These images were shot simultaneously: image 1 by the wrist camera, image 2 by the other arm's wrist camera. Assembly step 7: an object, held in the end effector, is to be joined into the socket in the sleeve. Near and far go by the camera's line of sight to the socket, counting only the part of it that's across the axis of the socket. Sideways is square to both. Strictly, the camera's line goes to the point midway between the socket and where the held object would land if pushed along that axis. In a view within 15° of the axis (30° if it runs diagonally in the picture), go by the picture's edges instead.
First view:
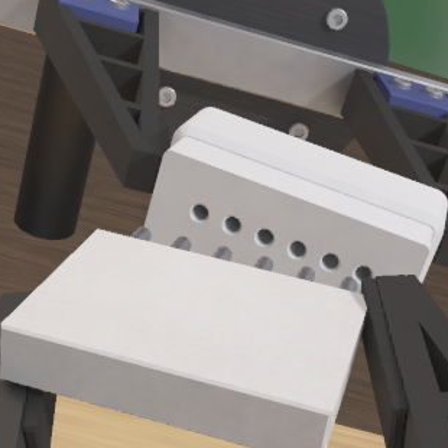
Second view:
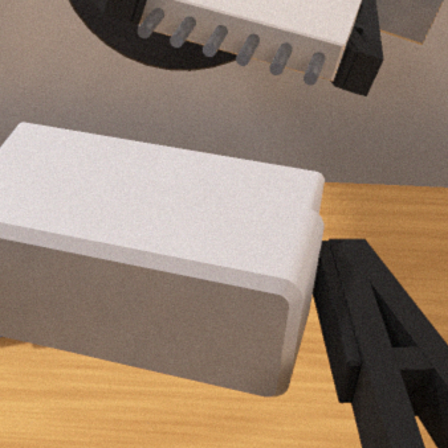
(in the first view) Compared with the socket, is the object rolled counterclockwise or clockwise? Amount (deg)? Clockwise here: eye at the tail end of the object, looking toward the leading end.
Counterclockwise, 8°

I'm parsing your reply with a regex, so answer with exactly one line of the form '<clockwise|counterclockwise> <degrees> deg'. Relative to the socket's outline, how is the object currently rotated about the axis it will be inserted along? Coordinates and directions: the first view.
counterclockwise 8 deg

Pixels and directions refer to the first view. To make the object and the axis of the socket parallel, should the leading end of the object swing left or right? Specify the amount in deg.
Left, 1°

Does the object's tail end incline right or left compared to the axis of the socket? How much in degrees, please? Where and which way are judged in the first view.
Left, 1°

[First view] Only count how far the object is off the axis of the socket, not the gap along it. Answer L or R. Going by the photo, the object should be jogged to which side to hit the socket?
L

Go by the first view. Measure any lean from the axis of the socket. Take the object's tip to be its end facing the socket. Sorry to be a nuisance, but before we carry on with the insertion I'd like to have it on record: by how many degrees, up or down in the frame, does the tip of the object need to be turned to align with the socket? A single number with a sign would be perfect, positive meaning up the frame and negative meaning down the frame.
-3°

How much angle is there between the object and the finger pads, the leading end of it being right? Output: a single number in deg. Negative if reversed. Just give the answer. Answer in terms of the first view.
+17

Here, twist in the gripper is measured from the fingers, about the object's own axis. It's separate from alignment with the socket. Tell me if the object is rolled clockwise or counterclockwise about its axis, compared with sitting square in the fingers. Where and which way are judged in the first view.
Clockwise

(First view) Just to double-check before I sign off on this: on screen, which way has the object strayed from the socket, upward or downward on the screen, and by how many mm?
Upward, 7.4 mm

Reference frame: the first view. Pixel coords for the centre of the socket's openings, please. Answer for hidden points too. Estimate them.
(280, 243)

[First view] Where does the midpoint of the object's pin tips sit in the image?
(244, 259)

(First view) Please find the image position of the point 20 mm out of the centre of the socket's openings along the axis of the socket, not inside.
(250, 295)

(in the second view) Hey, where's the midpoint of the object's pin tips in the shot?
(225, 54)

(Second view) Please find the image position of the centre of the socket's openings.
(163, 195)

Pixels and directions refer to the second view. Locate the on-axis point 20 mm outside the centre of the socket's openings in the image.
(202, 119)

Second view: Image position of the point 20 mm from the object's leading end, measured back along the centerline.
(255, 6)

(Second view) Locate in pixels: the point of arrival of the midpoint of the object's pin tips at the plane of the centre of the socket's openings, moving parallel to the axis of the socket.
(175, 149)

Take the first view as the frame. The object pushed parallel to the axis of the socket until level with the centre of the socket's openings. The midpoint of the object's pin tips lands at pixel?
(287, 195)
